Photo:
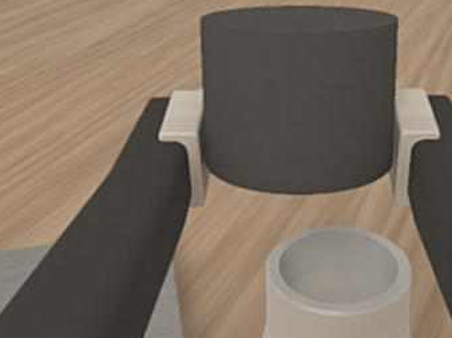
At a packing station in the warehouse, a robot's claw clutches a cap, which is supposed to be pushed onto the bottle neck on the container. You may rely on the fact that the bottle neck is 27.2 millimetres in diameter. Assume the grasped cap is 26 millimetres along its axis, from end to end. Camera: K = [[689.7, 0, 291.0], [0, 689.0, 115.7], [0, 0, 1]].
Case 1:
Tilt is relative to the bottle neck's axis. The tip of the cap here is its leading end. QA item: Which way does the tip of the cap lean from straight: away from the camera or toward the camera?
The tip leans 9° toward the camera.

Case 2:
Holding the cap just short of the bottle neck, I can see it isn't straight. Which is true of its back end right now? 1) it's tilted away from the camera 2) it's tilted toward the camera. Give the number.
1

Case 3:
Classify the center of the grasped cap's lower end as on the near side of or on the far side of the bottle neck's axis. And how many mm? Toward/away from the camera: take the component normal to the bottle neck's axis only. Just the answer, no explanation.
far side, 5 mm

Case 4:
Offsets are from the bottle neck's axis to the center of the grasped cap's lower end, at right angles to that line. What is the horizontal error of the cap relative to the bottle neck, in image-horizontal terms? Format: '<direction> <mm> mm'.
left 7 mm

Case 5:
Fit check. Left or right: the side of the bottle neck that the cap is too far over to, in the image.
Left
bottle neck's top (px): (338, 264)
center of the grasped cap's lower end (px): (299, 160)
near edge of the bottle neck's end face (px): (339, 311)
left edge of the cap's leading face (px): (206, 159)
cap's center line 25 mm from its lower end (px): (299, 23)
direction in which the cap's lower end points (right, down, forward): [0.00, 0.96, 0.27]
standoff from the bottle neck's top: 20 mm
